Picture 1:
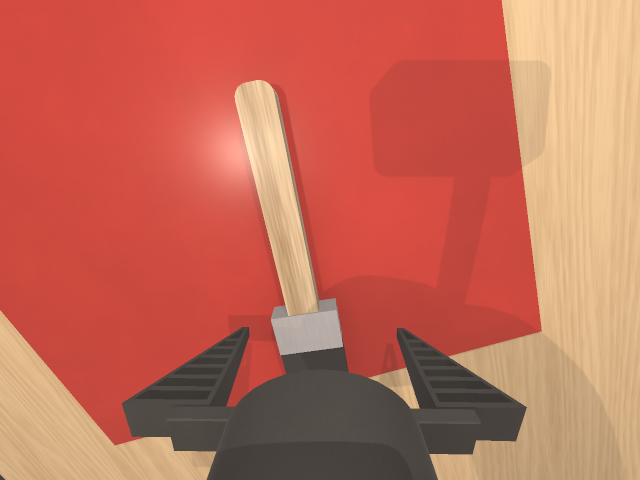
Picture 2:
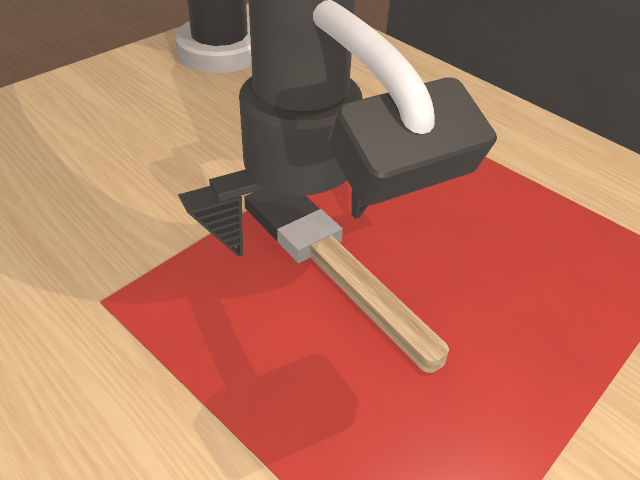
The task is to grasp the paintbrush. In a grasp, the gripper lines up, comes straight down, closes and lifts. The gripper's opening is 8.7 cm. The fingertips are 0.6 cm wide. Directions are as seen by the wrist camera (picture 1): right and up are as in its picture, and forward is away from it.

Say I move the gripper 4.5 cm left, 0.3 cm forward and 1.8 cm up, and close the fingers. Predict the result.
A finger hits the paintbrush on the way in.
